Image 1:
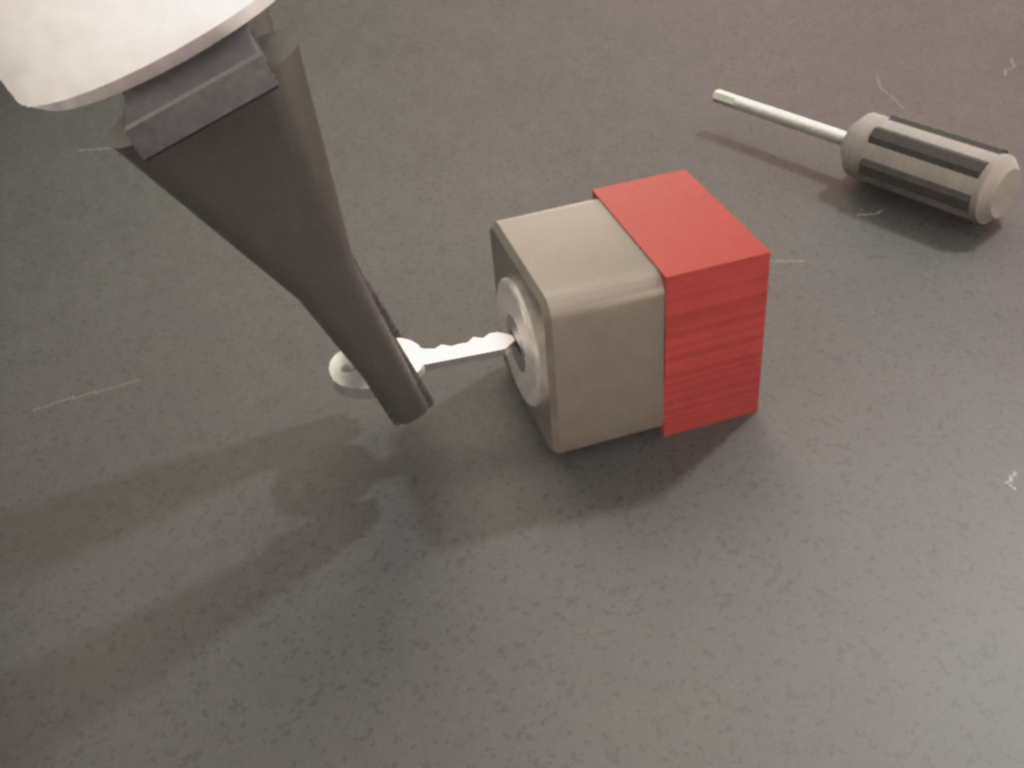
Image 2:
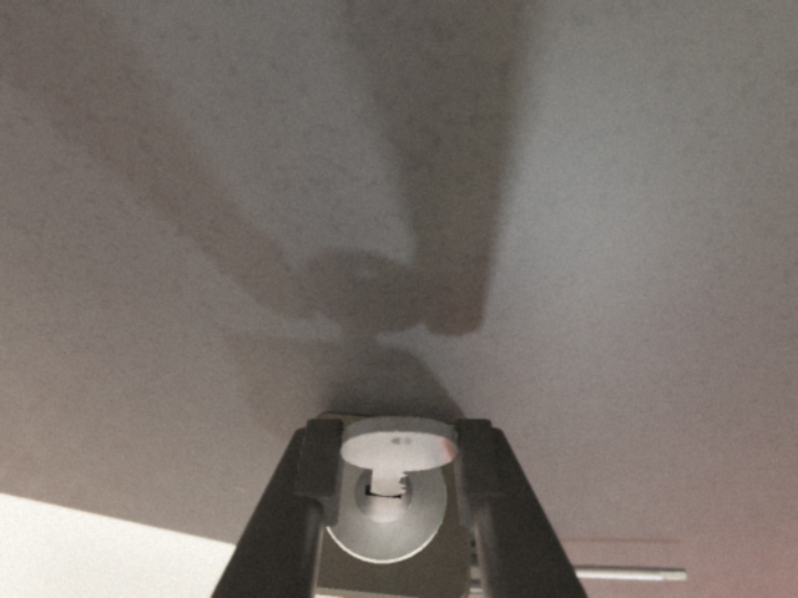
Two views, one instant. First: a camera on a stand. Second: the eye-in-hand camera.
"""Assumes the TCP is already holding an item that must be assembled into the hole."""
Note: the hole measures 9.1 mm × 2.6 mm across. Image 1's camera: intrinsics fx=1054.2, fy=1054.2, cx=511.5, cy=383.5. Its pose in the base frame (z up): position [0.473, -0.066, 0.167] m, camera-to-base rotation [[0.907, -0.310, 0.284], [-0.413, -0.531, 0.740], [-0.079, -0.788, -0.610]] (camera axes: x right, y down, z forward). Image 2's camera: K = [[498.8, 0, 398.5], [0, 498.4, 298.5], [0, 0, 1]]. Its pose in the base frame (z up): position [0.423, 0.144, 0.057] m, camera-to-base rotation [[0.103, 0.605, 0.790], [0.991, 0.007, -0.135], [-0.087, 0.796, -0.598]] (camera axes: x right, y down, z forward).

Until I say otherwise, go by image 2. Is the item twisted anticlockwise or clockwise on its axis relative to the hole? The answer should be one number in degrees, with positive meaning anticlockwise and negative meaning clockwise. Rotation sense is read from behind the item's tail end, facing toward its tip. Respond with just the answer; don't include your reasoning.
5
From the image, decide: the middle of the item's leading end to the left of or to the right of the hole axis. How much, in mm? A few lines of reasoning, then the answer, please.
Tip at x=387, y=491, hole at x=383, y=491
Gap along the axis ≈ 0.2 mm
Pushed straight in, it lands at x=387, y=492
Its miss has a component of 3.9 px to the right
Scale that way ≈ 4.07 px/mm
Offset = 3.9 / 4.07 = 1.0 mm
Answer: Right, 1.0 mm
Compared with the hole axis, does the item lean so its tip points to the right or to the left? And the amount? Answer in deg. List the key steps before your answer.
Tip at x=387, y=491
30 mm back along its center line: x=397, y=451
If it were straight, that would be at x=387, y=447
The difference has a component of 10.0 px to the right
At about 5.07 px/mm, that's 10.0 / 5.07 = 2.0 mm
Its tail end leans asin(2.0 / 30) = 4° that way, so its tip points to the left
Answer: Left, 4 degrees
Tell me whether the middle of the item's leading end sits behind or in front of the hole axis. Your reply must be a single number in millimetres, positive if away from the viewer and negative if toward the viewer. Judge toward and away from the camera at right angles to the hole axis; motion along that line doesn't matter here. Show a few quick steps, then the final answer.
Image 2: tip at x=387, y=491, hole at x=383, y=491
Image 1: tip at x=513, y=341, hole at x=516, y=343
Let g be the gap along the axis, d the offset away from image 2's camera, and s the offset to the right in image 2
s ≈ 1.0 mm
In image 2 it looks -0.1 mm out along the axis: 0.27 g + 0.96 d - 0.01 s = -0.1
In image 1 it looks 0.4 mm out along the axis: 0.98 g + 0.1 d + 0.18 s = 0.4
Solving: g = 0.2 mm, d = -0.2 mm
Answer: -0.2
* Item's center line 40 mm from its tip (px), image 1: x=347, y=373
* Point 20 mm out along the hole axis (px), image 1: x=434, y=363
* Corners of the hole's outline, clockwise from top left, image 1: x=510, y=328, x=521, y=349, x=522, y=358, x=510, y=337
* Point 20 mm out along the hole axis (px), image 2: x=383, y=464
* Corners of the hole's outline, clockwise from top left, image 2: x=365, y=484, x=402, y=488, x=401, y=498, x=364, y=495
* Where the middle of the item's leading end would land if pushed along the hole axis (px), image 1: x=514, y=340
